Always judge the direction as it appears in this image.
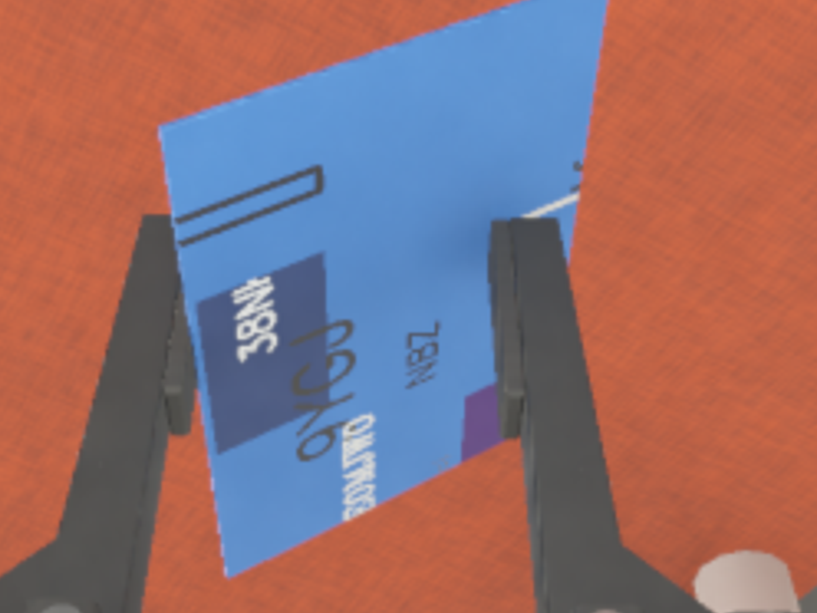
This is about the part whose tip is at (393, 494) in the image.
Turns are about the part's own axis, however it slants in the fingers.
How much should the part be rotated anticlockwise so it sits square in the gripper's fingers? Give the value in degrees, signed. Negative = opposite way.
-30

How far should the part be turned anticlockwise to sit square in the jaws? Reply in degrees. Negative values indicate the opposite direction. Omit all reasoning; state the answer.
-30

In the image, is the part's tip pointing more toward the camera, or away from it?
Away
